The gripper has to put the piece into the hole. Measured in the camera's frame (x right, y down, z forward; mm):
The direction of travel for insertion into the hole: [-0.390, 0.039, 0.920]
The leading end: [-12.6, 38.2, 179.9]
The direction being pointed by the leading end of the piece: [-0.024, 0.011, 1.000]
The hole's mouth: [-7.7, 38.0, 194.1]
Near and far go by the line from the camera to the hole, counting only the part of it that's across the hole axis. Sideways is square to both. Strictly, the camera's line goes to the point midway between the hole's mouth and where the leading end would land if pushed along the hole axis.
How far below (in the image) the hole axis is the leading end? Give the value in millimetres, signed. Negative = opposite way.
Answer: 5
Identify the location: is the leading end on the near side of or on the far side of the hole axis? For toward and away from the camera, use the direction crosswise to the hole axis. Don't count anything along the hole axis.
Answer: near side
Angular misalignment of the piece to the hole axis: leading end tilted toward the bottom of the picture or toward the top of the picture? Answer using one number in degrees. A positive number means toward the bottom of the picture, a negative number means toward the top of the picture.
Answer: -11
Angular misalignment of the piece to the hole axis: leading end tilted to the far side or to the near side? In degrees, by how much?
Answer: 19° to the far side
